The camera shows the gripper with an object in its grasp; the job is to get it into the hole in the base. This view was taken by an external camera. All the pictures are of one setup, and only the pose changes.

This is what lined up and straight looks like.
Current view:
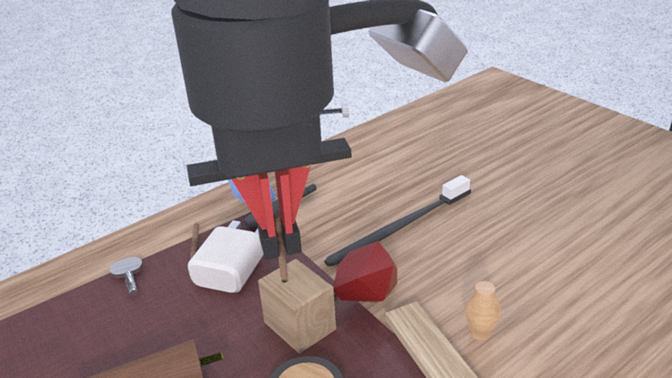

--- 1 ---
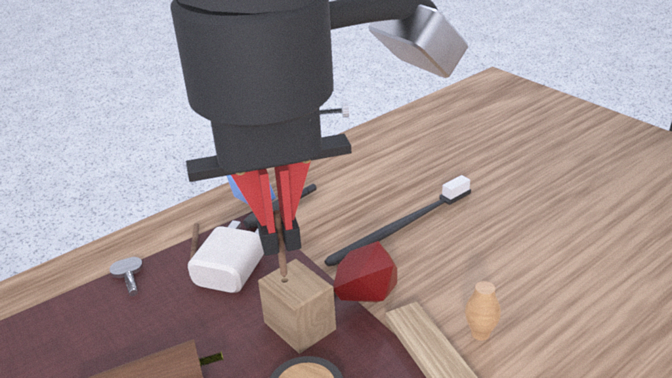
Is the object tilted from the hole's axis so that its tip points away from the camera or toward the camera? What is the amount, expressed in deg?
0 degrees
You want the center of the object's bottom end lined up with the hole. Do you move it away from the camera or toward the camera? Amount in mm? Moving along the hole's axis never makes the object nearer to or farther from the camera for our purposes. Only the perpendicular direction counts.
0 mm
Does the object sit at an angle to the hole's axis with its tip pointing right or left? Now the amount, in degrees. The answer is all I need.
0 degrees

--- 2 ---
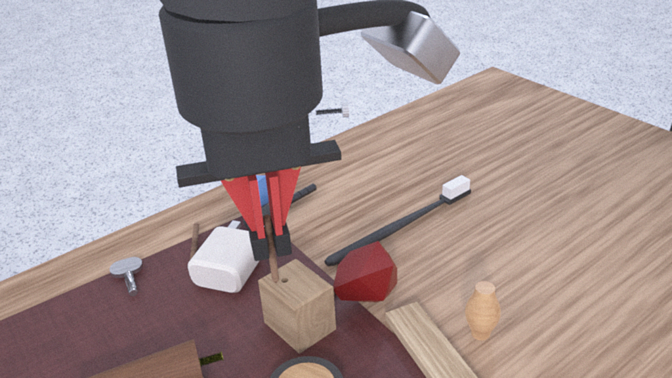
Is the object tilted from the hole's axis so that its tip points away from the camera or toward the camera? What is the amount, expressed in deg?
Toward, 2 degrees
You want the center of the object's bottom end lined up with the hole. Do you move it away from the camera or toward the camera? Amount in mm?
Away, 1 mm
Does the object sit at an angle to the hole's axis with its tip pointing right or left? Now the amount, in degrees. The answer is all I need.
Right, 1 degree

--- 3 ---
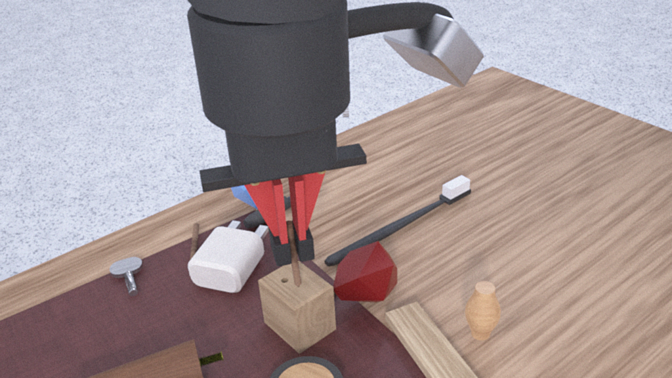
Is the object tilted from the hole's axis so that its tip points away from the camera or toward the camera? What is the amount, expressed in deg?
0 degrees
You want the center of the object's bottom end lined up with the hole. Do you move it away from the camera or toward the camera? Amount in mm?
Away, 7 mm
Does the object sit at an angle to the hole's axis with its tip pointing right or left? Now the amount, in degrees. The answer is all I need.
Right, 2 degrees

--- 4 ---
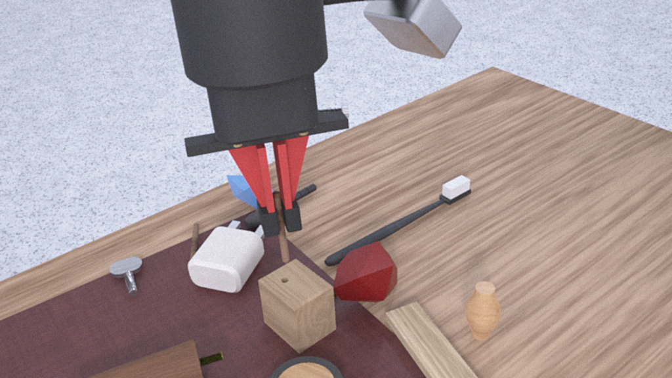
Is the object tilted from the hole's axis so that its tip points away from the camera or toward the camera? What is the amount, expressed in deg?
Toward, 6 degrees
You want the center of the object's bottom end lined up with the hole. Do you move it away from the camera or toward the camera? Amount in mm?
Away, 1 mm
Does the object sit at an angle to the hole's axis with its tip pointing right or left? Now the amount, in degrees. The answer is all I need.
Right, 1 degree
